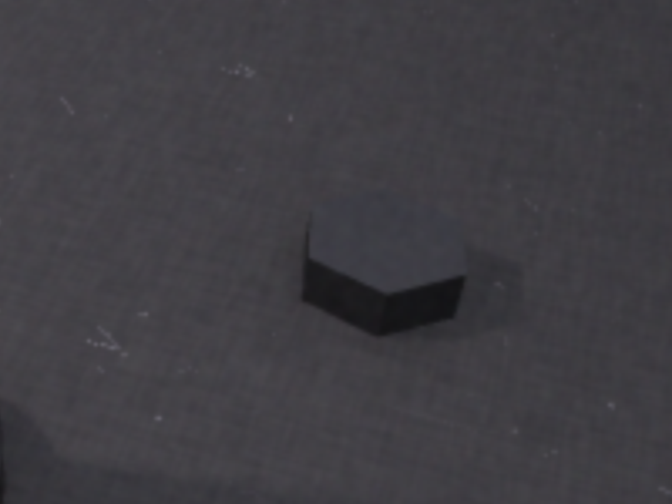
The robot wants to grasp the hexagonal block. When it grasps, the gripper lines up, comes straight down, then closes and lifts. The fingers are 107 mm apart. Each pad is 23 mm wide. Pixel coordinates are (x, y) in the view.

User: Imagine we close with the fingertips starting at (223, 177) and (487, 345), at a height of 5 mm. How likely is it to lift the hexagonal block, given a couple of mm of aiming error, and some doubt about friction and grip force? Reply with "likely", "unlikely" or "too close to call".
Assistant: likely
